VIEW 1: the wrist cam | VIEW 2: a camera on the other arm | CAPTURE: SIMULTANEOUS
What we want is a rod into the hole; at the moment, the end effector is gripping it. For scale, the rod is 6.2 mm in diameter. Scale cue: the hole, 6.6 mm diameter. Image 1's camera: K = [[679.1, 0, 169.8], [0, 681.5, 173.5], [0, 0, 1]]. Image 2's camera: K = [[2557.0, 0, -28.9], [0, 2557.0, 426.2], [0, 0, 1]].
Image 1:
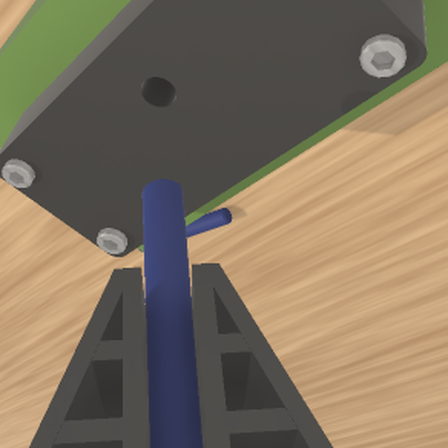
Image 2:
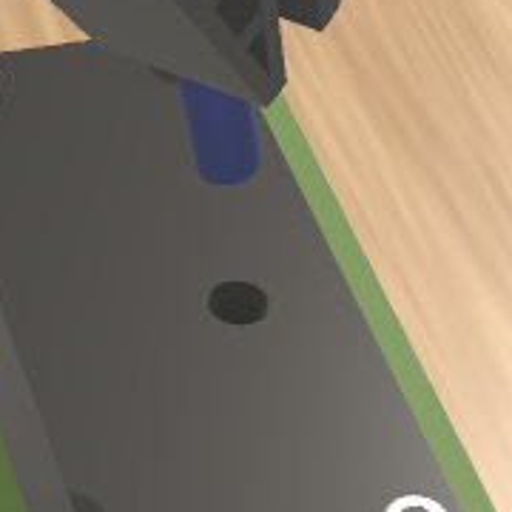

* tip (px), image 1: (162, 189)
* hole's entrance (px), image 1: (158, 92)
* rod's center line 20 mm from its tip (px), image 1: (168, 304)
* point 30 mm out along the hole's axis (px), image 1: (110, 212)
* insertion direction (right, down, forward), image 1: [0.23, -0.67, 0.70]
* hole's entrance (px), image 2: (238, 302)
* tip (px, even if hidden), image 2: (229, 164)
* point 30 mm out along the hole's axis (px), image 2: (270, 78)
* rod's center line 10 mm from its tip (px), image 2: (215, 98)
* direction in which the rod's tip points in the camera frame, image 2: [0.21, 0.53, 0.82]
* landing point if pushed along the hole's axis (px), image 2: (206, 337)
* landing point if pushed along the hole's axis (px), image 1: (193, 96)
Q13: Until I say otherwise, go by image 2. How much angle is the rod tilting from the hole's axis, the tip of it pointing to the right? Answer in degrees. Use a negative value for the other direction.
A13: 12
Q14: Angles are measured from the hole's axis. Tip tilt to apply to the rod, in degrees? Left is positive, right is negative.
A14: +12°
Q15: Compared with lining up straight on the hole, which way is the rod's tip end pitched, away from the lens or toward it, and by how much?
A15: Away from the lens, 12°
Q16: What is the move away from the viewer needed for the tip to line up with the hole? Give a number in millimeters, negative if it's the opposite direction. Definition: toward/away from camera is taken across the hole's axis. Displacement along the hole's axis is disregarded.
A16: 5.8
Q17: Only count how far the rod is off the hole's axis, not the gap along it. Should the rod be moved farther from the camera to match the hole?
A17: Yes
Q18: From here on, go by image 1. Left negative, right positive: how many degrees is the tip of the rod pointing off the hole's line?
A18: -17°
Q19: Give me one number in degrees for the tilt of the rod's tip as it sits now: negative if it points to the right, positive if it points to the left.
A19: +17°
